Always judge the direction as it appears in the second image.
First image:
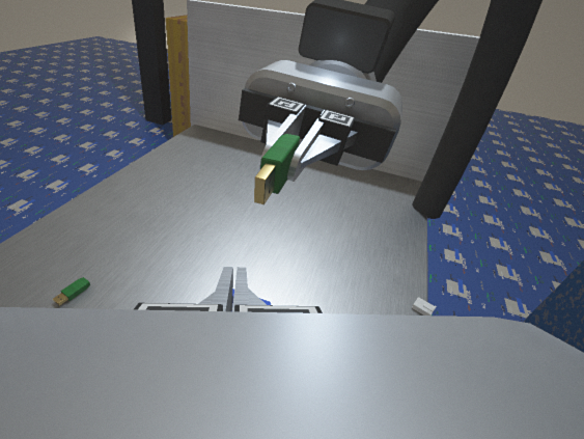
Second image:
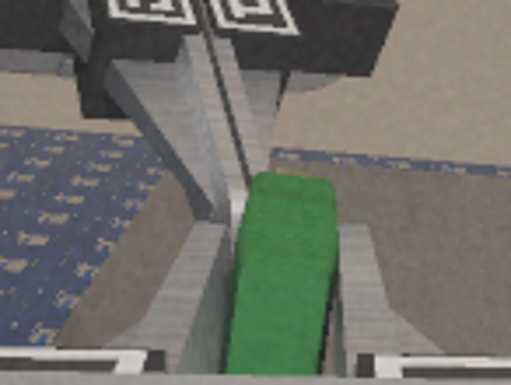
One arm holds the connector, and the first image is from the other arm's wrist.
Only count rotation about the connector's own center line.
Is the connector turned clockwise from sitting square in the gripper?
Yes
